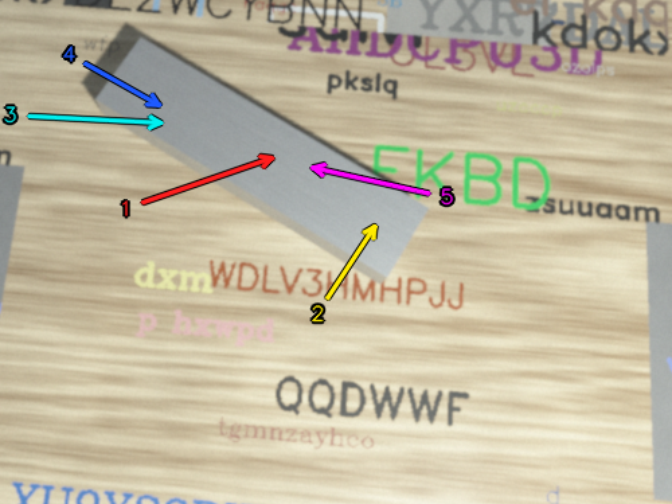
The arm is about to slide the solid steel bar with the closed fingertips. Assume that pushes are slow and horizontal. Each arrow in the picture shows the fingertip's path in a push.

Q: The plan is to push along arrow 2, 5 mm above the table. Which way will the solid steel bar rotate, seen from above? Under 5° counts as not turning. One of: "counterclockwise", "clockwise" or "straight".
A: counterclockwise
